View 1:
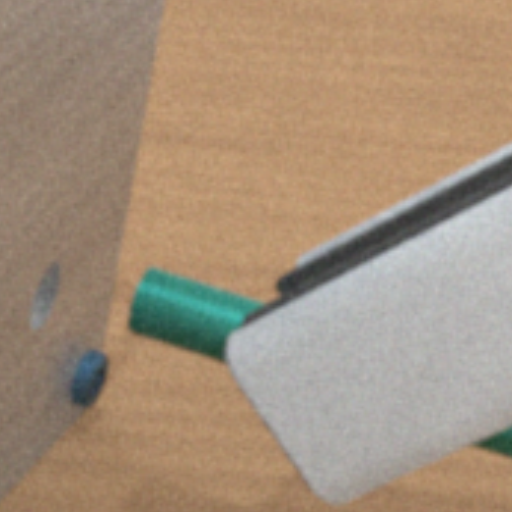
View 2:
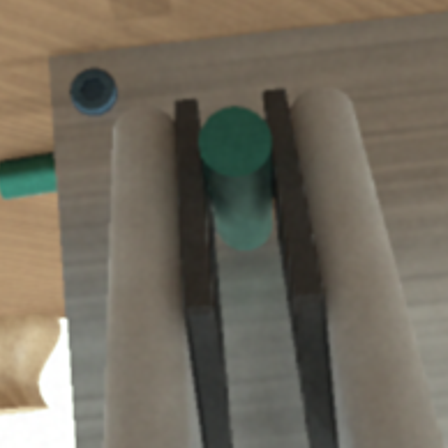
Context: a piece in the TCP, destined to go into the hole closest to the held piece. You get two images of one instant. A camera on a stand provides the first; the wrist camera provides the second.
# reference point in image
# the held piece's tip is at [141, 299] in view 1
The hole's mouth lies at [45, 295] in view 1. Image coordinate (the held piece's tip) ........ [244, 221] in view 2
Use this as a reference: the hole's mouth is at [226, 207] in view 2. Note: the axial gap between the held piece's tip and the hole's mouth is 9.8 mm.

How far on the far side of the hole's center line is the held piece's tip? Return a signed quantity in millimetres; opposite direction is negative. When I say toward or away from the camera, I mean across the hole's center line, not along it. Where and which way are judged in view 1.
-3.6
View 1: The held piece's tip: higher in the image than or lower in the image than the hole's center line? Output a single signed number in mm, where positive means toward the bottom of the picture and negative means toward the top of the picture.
-2.4
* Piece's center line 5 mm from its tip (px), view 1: [193, 316]
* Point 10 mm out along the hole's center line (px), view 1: [145, 328]
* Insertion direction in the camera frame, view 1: [-0.86, -0.30, 0.40]
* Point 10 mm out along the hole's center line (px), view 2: [223, 189]
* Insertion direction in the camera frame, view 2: [0.08, 0.38, 0.92]
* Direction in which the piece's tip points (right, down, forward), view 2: [0.08, 0.38, 0.92]
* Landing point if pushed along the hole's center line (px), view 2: [246, 237]
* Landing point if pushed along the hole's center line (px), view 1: [43, 267]
